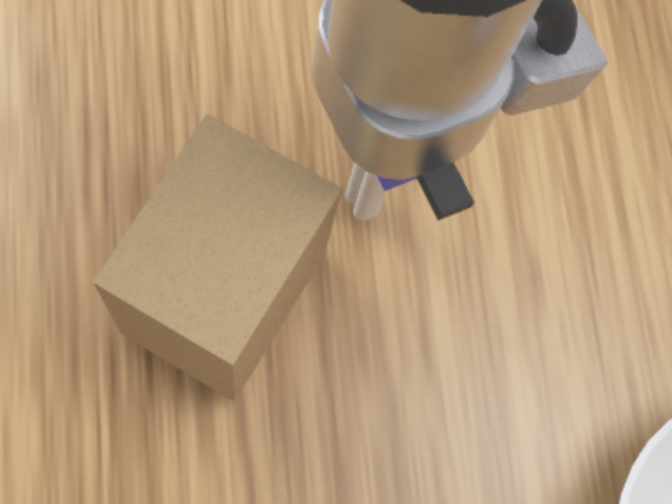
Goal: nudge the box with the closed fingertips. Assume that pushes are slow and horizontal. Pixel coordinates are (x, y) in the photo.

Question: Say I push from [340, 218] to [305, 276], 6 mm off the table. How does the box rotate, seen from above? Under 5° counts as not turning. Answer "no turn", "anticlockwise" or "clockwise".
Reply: clockwise
